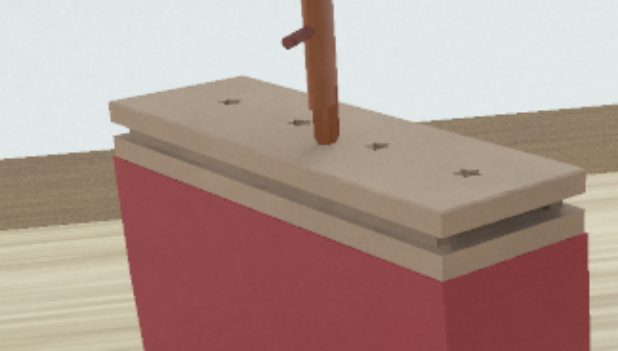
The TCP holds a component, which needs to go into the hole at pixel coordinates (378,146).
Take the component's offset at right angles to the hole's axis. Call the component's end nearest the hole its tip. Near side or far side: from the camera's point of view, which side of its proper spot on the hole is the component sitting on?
Far side

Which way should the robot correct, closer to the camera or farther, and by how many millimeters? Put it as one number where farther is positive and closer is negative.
-2.5 mm

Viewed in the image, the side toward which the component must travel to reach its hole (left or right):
Right

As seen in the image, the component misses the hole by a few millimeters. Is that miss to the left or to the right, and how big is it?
To the left, 9.3 mm
